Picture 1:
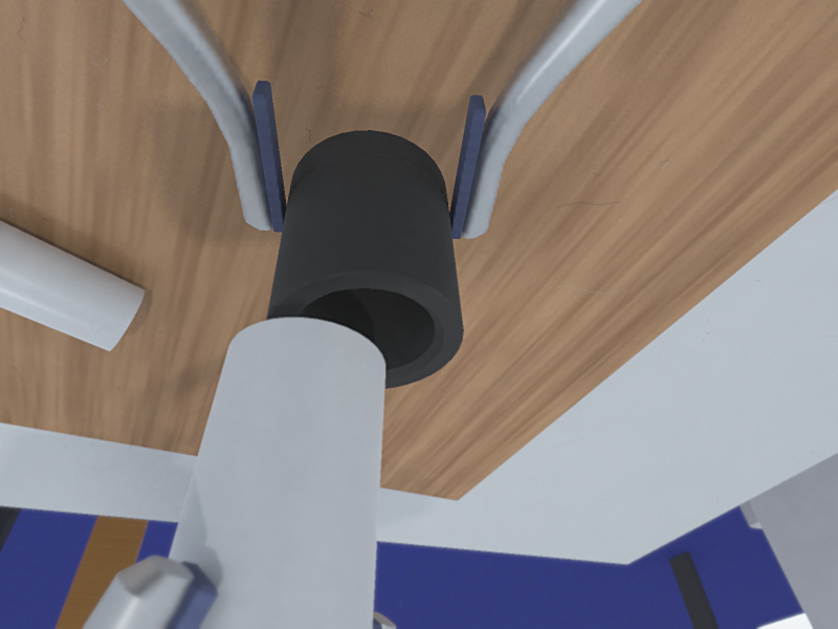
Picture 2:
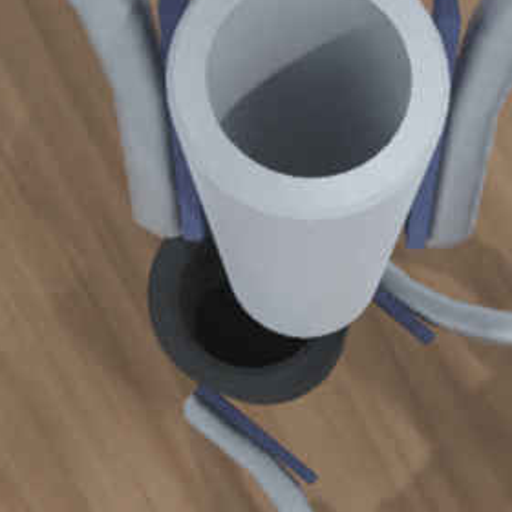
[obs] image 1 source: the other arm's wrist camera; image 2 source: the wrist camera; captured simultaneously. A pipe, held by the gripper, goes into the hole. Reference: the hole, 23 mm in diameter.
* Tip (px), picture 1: [308, 365]
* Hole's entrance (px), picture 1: [366, 340]
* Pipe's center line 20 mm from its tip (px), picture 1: [285, 502]
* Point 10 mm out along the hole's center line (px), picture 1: [364, 393]
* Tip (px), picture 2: [304, 261]
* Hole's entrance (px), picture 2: [250, 294]
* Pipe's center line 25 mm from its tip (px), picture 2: [305, 212]
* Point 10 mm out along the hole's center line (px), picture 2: [245, 283]
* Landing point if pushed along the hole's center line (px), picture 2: [305, 270]
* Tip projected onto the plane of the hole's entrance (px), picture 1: [312, 323]
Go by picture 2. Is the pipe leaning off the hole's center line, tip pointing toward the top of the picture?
No
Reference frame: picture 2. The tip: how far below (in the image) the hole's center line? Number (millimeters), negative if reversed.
-3.8
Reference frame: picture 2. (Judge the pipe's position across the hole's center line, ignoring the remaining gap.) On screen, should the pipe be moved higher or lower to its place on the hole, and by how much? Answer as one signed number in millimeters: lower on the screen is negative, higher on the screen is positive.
-3.8 mm
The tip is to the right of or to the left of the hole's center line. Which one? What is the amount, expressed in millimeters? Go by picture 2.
Right, 8.5 mm
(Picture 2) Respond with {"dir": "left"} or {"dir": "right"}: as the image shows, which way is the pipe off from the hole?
{"dir": "right"}
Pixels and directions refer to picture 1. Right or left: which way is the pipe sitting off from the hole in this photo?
left
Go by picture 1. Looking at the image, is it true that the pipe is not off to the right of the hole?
Yes
